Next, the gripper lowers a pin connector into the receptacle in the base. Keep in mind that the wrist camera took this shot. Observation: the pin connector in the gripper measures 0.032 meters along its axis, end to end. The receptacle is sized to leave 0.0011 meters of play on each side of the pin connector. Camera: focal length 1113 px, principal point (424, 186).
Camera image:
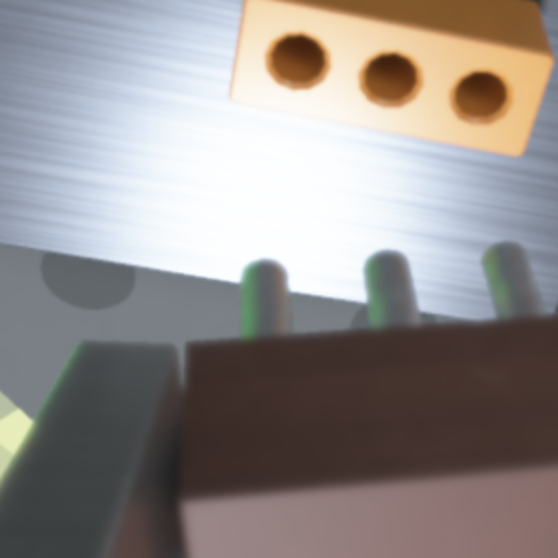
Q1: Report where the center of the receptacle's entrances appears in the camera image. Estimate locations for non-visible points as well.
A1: (390, 79)
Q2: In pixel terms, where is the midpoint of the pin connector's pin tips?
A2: (386, 267)
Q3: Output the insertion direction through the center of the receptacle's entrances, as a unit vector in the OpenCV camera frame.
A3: [-0.04, -0.55, 0.84]
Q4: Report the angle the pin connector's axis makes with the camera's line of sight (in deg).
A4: 40 degrees
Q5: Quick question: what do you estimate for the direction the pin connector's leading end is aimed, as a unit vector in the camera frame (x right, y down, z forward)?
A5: [-0.14, -0.58, 0.80]
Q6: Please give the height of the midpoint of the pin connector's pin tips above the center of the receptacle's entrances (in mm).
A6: 38.1 mm
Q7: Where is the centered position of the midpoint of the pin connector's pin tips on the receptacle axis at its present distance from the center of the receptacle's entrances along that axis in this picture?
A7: (395, 259)
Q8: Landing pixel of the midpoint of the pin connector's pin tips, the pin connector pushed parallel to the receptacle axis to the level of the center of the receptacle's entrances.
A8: (383, 86)
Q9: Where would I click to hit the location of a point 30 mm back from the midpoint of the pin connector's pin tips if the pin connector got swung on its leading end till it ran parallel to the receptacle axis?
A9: (389, 504)
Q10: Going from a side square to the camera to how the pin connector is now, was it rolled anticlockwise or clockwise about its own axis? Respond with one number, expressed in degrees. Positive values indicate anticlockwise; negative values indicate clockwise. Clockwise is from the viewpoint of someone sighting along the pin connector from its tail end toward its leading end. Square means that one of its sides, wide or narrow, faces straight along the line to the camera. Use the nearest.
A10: -8
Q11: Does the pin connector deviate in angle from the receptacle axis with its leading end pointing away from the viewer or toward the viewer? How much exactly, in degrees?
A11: toward, 2 degrees
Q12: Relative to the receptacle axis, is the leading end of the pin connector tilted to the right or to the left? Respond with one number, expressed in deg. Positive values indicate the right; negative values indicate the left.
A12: -6
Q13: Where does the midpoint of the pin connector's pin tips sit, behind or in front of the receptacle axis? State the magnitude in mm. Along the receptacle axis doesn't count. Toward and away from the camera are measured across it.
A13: behind, 1.0 mm
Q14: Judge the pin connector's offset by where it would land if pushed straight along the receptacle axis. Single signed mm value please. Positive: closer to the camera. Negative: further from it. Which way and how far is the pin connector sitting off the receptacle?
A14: -1.0
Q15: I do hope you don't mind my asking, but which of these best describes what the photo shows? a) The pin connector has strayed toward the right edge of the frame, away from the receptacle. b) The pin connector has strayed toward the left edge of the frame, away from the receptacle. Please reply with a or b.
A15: b
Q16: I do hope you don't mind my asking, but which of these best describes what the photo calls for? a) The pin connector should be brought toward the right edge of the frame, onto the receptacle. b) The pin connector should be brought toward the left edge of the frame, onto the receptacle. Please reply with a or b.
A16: a
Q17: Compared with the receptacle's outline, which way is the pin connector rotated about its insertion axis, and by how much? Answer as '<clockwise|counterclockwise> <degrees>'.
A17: counterclockwise 12
